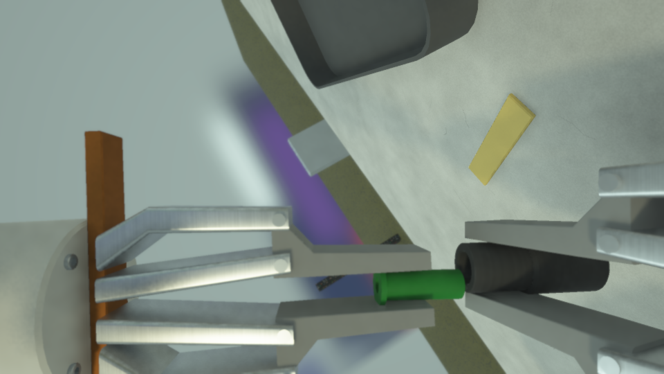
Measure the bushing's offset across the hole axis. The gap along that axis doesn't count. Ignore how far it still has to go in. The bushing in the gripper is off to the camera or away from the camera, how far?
Away from the camera, 6.0 mm.

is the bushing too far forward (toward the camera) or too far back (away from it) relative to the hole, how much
too far back, 6.0 mm

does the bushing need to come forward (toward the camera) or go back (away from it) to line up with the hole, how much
forward, 6.0 mm

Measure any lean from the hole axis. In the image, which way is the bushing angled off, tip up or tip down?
Tip down

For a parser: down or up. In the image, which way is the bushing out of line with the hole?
down

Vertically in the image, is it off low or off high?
Low
